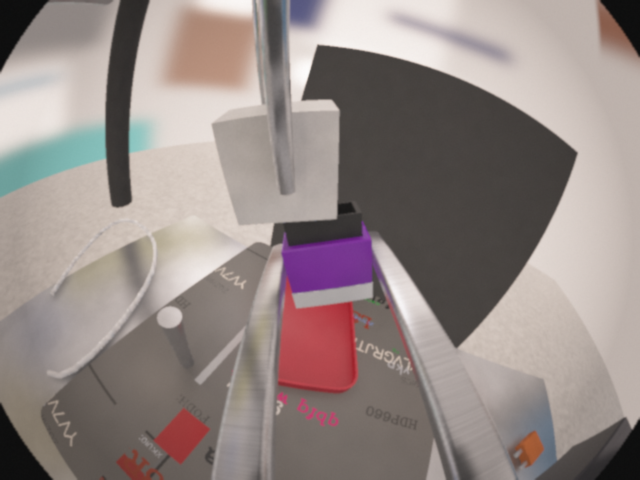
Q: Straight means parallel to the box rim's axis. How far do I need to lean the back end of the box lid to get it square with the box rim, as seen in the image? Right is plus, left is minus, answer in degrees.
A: -4.3°

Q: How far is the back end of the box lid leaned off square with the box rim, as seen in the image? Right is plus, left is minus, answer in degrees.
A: 4.3°

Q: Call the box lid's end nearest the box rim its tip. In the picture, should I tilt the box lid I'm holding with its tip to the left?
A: No

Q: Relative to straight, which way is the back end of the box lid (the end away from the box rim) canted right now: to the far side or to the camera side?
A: Camera side

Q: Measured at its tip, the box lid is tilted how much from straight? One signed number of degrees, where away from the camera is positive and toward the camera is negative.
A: +14.5°

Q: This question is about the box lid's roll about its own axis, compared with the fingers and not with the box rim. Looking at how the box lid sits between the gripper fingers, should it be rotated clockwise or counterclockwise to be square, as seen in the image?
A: Counterclockwise

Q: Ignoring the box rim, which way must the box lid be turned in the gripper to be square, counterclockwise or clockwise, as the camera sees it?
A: It must be turned counterclockwise in the gripper.

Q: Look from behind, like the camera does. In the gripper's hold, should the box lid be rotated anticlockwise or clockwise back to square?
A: It should be rotated anticlockwise by 12.9 degrees.

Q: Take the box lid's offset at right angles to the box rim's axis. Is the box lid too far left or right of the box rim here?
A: left

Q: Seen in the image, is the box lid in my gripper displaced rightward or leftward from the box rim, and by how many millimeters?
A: Leftward, 11 mm
